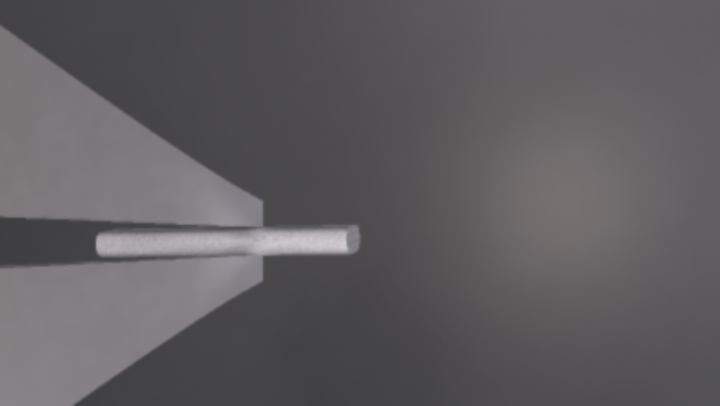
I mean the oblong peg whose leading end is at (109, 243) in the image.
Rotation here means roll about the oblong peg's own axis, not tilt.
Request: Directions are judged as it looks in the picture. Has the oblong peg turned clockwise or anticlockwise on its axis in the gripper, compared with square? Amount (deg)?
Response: anticlockwise, 6°
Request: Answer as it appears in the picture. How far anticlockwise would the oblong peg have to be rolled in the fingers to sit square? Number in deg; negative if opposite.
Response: -6
